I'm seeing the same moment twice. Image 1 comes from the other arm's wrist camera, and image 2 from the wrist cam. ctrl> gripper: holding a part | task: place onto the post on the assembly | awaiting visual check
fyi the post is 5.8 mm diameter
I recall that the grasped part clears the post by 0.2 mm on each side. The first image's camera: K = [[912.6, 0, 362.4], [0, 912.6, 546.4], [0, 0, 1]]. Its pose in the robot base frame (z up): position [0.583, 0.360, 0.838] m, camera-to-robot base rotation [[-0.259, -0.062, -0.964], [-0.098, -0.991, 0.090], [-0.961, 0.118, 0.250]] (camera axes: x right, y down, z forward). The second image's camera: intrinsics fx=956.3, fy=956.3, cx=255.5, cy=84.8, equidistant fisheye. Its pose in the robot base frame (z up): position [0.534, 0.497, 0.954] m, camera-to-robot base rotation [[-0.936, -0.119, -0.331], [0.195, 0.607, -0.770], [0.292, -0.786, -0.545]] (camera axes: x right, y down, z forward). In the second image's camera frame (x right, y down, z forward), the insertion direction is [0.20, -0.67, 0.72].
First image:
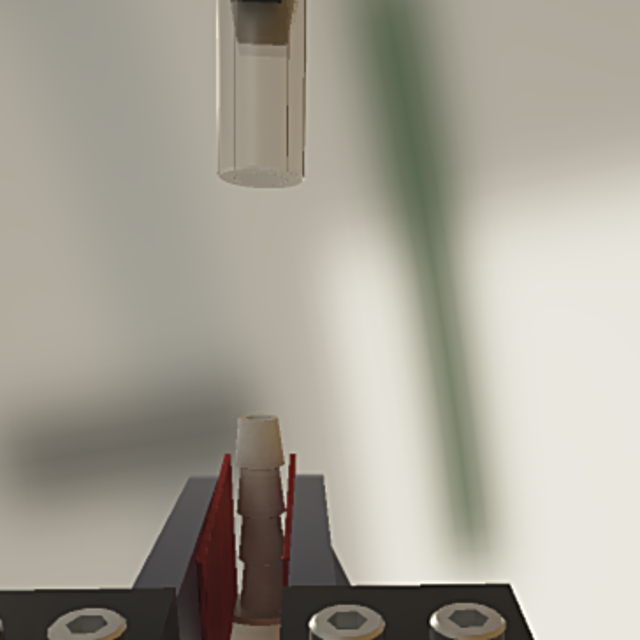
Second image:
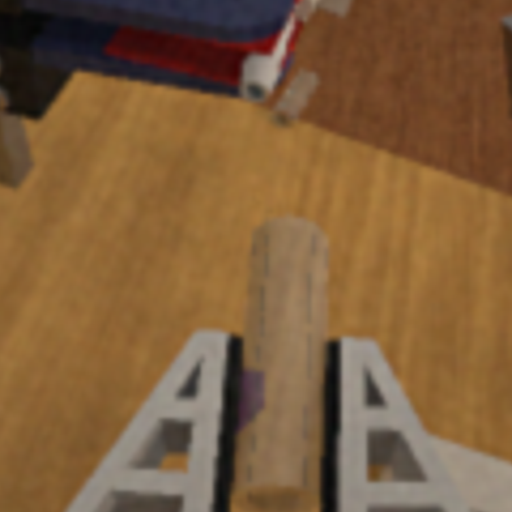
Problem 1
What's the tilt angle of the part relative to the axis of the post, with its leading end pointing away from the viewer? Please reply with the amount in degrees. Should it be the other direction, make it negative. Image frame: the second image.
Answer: 0

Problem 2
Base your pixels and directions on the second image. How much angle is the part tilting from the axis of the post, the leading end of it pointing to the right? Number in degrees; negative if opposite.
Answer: -8

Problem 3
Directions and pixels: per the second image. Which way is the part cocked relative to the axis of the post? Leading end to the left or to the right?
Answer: left
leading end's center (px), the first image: (261, 179)
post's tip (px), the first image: (258, 417)
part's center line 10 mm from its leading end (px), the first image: (261, 87)
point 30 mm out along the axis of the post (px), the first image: (249, 131)
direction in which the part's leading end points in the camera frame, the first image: [-0.02, 0.99, 0.16]
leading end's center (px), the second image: (289, 238)
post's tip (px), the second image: (254, 92)
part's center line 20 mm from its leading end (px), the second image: (283, 370)
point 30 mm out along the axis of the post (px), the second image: (208, 245)
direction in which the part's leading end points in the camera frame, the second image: [0.06, -0.70, 0.71]
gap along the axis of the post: 26.2 mm
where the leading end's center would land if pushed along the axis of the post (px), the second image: (320, 104)
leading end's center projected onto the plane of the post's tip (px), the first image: (267, 404)
